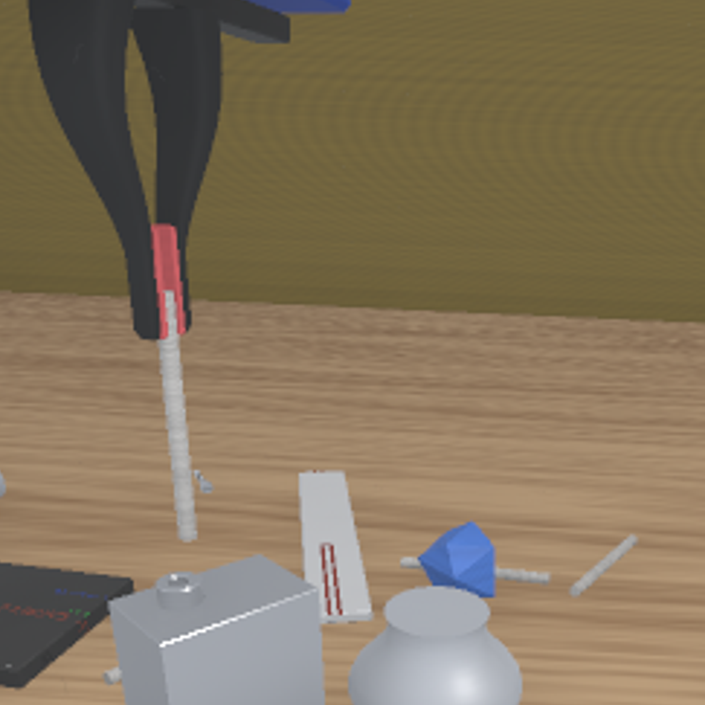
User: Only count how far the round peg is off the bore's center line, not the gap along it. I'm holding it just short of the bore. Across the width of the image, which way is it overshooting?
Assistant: To the right.

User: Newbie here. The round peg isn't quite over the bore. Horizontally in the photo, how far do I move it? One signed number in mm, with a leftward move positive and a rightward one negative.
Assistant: +3.5 mm

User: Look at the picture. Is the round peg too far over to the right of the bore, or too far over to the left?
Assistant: right

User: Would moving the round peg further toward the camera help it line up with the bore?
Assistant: Yes

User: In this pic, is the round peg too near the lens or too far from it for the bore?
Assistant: Too far
